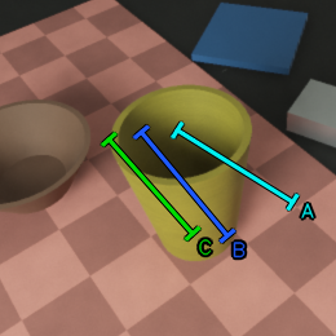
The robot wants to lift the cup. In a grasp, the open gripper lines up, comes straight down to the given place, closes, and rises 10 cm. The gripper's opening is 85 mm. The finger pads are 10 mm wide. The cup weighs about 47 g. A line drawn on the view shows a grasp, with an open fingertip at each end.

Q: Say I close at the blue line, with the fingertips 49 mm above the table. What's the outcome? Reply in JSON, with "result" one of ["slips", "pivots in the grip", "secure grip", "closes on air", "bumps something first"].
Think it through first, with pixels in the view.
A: Open fingertips: (141, 132) and (227, 235)
Way in: clear.
The fingers overlap it by 32 mm from their tips.
Width at the pads: 64 mm
Once gripped, the pads press on it head-on.
Weight: about 47 g
Center of mass: (191, 186), 6 mm horizontally from the middle of where it's gripped
The pads can hold that.
Answer: {"result": "secure grip"}
